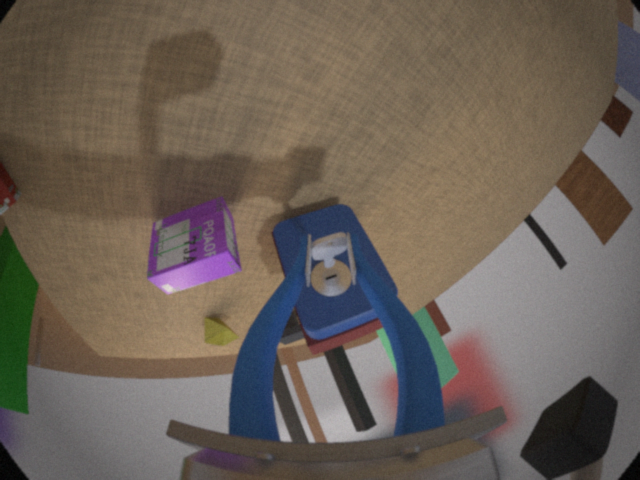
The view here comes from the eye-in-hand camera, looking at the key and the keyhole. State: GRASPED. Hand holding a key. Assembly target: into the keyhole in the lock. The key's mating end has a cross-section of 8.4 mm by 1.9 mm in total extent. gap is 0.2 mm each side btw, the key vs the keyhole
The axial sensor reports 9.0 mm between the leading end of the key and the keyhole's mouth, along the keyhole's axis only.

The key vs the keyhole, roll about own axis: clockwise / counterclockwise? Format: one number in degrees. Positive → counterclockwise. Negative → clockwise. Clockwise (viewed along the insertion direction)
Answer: -2

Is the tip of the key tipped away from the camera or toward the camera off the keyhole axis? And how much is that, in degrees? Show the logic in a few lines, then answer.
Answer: If it were straight, the key would be seen about 29° from end-on
It's seen about 23° from end-on
Its rear end leans 29 - 23 = 6° toward the camera, so its tip points away from the camera
Answer: 6° away

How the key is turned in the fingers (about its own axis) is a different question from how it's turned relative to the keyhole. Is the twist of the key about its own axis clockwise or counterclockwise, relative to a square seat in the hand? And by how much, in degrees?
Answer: 17° counterclockwise

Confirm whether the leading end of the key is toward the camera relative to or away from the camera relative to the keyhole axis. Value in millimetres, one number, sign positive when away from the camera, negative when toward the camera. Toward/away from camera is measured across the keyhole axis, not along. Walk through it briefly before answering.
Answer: Tip at [330, 266], keyhole at [331, 277]
Gap along the axis ≈ 9.0 mm
Pushed straight in, it lands at [330, 271]
Its miss has a component of 5.2 px away from the camera
Scale that way ≈ 1.19 px/mm
Offset = 5.2 / 1.19 = 4.4 mm
Answer: 4.4
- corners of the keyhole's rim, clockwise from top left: [324, 277], [336, 273], [337, 276], [326, 280]
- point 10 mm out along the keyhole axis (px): [330, 270]
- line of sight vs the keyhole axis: 26°
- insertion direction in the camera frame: [0.05, 0.60, 0.80]
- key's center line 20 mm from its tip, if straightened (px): [329, 251]
